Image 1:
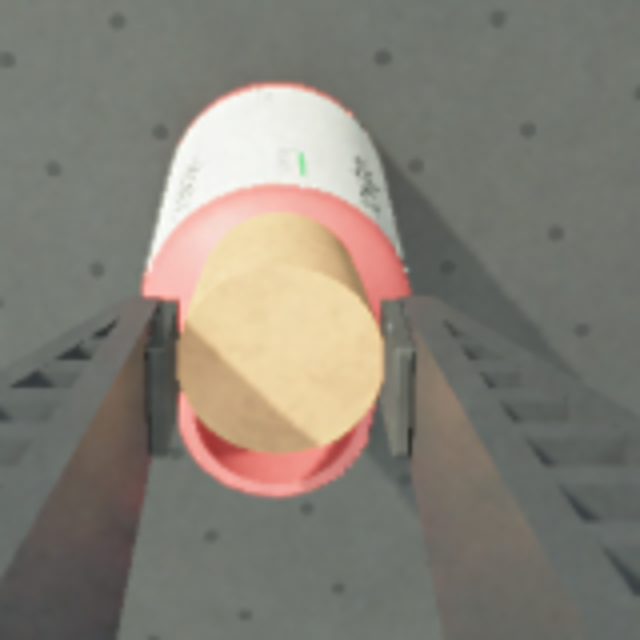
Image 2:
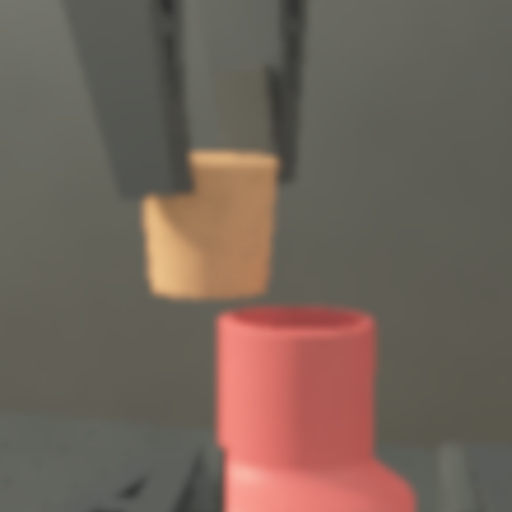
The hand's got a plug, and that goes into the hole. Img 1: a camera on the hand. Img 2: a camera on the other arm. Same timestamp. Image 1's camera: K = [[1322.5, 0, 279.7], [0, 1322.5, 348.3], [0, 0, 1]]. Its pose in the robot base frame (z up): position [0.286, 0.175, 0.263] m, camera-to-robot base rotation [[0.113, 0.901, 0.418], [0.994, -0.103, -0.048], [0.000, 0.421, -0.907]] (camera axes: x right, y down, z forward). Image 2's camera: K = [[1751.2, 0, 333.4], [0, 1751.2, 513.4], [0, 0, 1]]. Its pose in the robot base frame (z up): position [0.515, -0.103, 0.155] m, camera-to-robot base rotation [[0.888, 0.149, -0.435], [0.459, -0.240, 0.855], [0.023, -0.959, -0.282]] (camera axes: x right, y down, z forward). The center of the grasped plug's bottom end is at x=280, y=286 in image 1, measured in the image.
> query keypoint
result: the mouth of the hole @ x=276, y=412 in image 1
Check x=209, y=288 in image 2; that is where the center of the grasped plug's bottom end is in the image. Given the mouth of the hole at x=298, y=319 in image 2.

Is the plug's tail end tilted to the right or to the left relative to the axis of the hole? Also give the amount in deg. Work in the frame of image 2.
0.0 degrees

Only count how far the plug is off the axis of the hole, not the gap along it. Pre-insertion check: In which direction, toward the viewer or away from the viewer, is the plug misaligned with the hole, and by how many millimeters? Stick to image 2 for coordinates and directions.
Away from the viewer, 12 mm

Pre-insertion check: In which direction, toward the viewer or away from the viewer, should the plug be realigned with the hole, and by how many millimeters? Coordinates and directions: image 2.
Toward the viewer, 12 mm

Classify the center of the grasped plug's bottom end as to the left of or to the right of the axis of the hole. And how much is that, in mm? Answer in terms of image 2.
16 mm left

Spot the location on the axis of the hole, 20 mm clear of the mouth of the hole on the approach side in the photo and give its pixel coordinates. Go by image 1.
x=275, y=487

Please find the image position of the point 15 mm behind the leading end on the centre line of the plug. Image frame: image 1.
x=280, y=334

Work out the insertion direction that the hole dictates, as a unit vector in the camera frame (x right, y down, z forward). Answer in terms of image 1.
[0.00, -0.42, 0.91]

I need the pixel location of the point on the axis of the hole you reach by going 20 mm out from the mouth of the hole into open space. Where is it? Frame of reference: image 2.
x=300, y=204

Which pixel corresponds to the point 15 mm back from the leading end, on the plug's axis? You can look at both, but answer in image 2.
x=209, y=204

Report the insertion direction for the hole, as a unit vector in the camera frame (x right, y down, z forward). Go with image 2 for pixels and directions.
[-0.02, 0.96, 0.28]

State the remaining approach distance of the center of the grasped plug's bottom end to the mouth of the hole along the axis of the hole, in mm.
3 mm

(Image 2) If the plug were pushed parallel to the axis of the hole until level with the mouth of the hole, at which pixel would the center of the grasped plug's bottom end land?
x=209, y=305

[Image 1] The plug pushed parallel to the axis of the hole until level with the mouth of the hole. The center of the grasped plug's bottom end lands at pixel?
x=280, y=277
